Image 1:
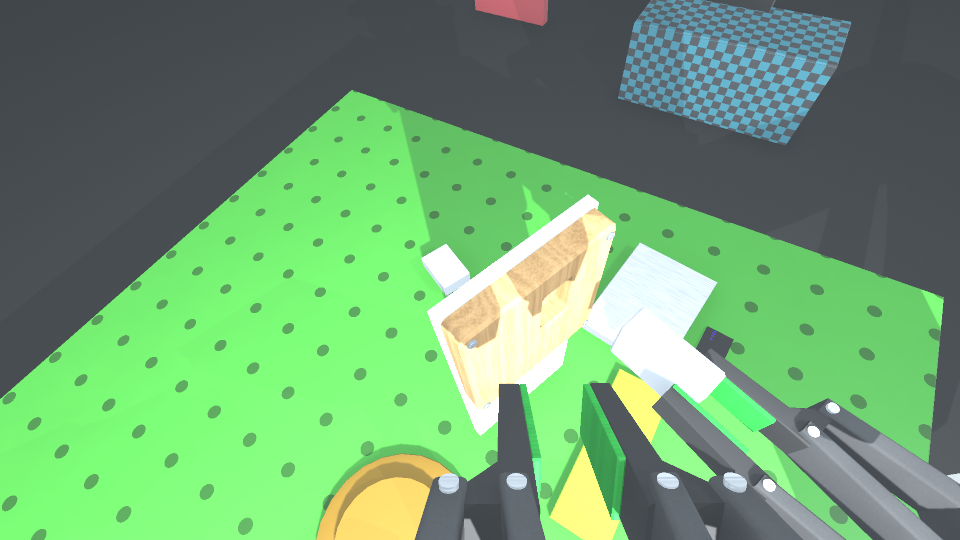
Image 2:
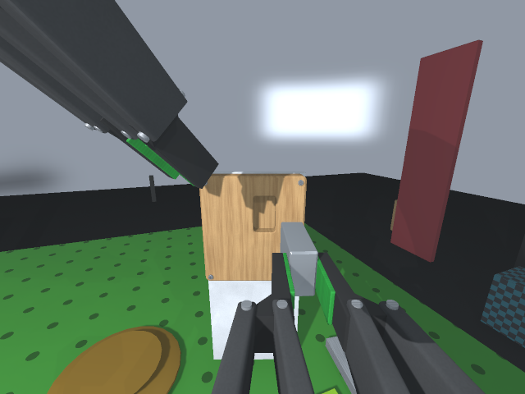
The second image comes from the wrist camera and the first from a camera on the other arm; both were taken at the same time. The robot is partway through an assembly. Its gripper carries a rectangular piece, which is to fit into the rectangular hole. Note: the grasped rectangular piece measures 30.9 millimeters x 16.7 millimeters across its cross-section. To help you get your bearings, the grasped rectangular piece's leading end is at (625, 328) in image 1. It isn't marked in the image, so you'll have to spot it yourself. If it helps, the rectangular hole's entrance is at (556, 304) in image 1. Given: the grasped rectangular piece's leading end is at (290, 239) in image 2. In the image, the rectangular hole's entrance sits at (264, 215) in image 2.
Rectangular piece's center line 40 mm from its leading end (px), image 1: (692, 386)
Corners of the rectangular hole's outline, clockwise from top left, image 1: (543, 299), (574, 275), (568, 308), (541, 330)
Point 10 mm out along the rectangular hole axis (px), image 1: (571, 317)
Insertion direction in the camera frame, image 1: [-0.63, -0.64, 0.45]
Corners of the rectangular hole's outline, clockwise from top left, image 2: (253, 196), (276, 196), (275, 232), (253, 232)
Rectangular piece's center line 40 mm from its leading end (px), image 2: (300, 269)
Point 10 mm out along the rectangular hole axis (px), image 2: (264, 218)
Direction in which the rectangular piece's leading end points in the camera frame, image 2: [-0.04, -0.28, 0.96]
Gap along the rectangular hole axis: 29.6 mm
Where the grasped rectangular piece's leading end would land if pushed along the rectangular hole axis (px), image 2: (286, 225)
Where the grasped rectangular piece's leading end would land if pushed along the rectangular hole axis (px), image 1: (582, 291)
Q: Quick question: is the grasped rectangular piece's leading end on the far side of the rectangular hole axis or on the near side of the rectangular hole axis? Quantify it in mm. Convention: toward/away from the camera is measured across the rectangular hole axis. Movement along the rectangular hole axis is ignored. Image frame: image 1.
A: Far side, 17.5 mm
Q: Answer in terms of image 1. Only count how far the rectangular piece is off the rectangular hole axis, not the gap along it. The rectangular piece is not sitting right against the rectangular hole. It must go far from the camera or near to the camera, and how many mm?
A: Near to the camera, by 17.5 mm.
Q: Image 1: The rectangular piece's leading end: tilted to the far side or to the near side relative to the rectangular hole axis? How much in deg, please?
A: Near side, 1.9 degrees
